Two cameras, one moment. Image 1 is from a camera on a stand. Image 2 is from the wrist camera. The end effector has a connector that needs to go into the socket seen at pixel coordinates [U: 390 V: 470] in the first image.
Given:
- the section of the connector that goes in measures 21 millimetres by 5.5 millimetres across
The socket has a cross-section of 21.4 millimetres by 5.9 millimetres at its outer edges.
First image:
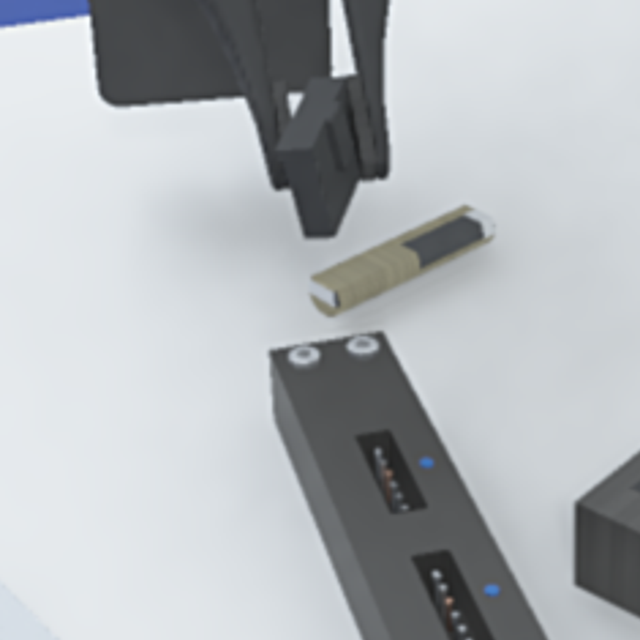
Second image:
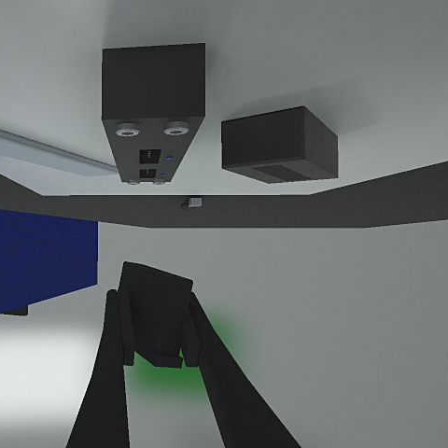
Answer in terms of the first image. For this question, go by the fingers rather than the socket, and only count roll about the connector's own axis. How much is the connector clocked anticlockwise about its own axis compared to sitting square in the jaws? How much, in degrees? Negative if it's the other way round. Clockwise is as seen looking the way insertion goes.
-22
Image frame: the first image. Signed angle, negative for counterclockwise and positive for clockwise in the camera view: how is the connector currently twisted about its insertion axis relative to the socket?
29°
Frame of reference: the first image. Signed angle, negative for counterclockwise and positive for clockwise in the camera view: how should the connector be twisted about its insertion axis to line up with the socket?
-29°
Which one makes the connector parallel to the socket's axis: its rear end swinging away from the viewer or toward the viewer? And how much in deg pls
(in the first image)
away, 3°
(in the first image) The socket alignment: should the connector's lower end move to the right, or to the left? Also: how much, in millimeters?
right, 7 mm
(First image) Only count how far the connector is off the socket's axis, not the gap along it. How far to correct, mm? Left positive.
-7 mm
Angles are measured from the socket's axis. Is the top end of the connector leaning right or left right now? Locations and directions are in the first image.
Left
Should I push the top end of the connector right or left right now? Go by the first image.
Right
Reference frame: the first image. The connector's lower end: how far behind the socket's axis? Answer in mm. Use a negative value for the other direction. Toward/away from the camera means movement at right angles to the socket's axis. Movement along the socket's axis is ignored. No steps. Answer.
+30
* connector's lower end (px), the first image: [335, 203]
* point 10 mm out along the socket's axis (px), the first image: [388, 416]
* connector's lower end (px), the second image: [155, 269]
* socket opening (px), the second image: [149, 157]
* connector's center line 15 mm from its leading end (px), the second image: [142, 337]
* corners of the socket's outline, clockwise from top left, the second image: [139, 149], [161, 149], [158, 163], [139, 164]
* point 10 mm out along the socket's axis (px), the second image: [149, 190]
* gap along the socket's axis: 31 mm
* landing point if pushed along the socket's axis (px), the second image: [155, 129]
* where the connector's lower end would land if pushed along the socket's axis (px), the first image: [343, 364]
